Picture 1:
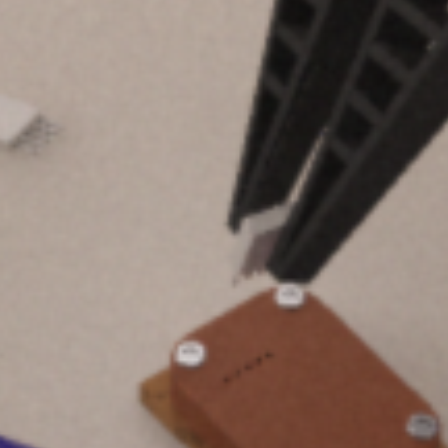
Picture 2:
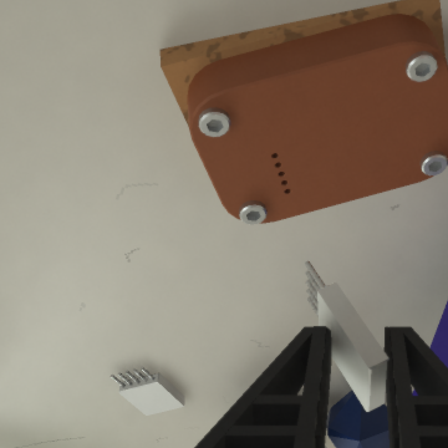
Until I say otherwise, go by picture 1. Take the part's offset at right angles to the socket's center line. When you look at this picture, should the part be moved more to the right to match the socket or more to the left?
left
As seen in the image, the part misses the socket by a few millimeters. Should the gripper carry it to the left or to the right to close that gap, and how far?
To the left, 0.7 mm
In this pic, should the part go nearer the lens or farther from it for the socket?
Farther
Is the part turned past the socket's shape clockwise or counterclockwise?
clockwise
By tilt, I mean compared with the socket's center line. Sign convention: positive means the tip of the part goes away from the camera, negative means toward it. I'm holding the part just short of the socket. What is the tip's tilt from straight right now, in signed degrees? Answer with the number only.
17
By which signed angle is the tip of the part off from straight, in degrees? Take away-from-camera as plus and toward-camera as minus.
+17°
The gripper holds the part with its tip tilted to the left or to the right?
The tip is tilted to the left.
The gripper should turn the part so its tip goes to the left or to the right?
So the tip goes to the right.
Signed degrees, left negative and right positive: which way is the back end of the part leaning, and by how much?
+8°
